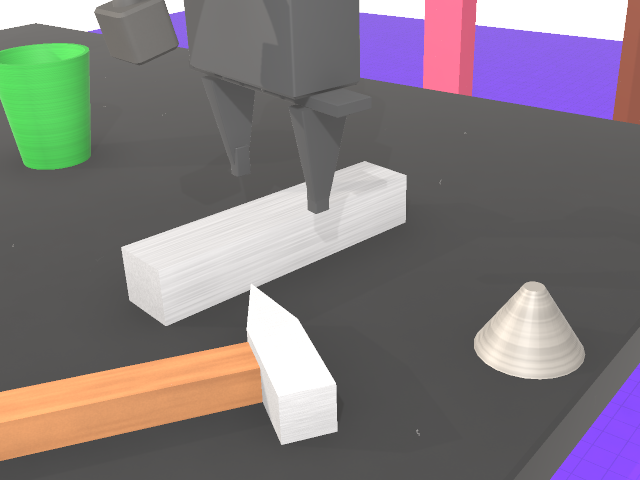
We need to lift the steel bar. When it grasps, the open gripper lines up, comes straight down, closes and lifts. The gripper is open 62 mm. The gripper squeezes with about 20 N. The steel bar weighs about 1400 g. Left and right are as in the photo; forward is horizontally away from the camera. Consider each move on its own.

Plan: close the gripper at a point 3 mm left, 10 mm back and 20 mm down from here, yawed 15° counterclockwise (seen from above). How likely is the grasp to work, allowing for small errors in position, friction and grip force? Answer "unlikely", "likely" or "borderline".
borderline

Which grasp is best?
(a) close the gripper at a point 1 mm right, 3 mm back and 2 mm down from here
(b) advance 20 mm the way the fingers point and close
(b)

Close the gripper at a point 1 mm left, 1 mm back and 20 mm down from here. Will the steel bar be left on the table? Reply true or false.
false
